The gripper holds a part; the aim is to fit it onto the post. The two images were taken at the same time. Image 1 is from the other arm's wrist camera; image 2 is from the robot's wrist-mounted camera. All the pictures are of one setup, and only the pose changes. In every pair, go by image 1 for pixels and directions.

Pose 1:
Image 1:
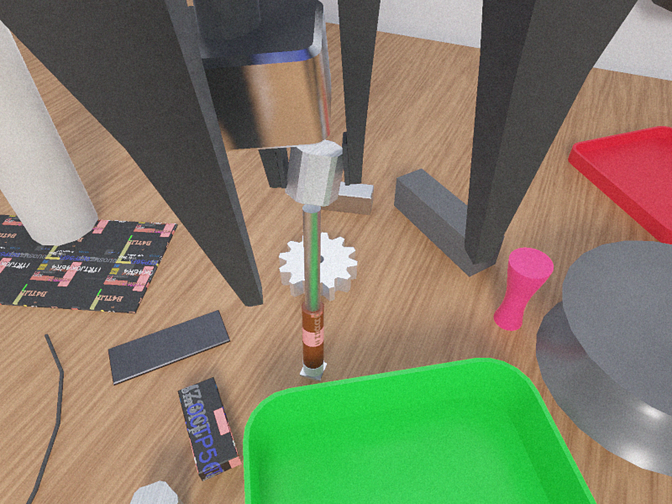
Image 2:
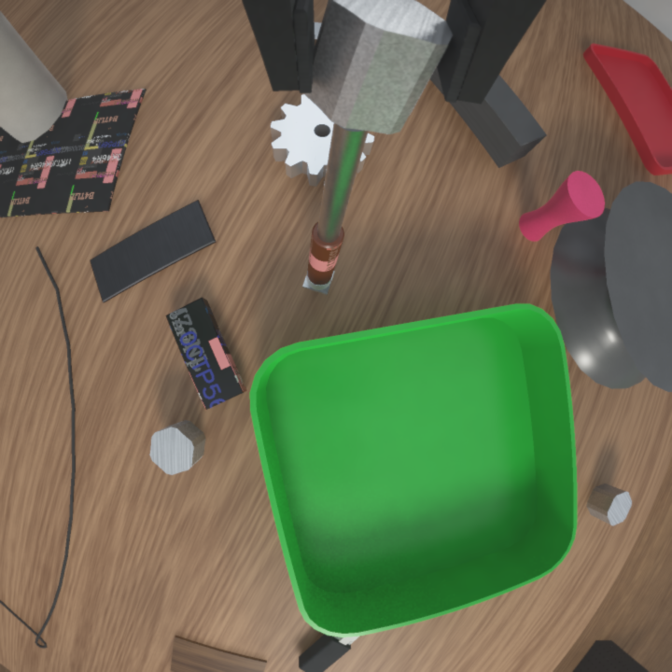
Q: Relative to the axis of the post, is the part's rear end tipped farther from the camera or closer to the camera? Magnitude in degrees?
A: farther, 9°

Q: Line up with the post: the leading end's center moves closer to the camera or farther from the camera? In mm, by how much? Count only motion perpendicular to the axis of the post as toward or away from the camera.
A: farther, 2 mm
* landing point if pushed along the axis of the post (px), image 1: [311, 210]
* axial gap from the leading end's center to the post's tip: 8 mm

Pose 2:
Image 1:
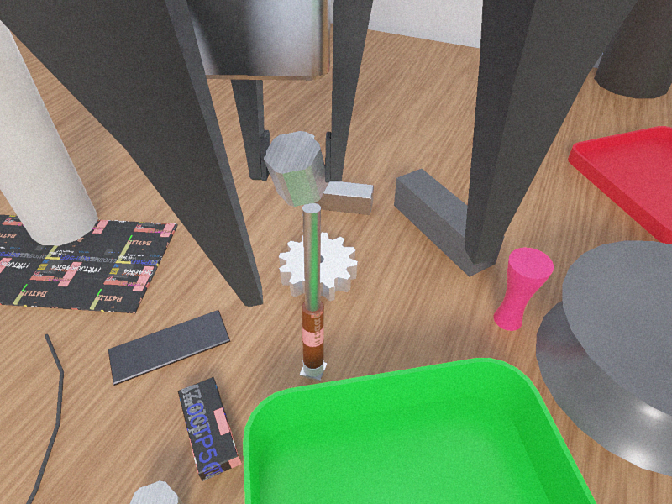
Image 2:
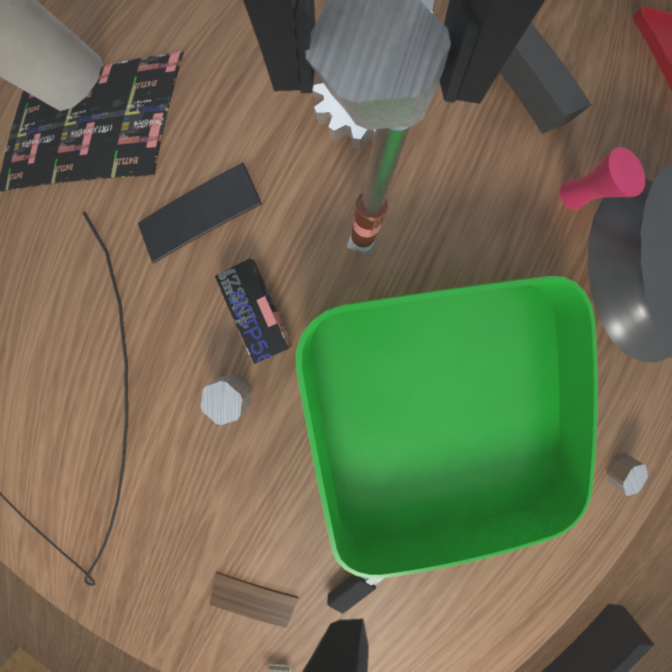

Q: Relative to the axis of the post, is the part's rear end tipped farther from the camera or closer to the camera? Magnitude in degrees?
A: closer, 19°

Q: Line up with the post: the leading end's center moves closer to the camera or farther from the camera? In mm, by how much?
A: closer, 2 mm
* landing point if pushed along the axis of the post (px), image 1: [303, 205]
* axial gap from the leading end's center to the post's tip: 10 mm
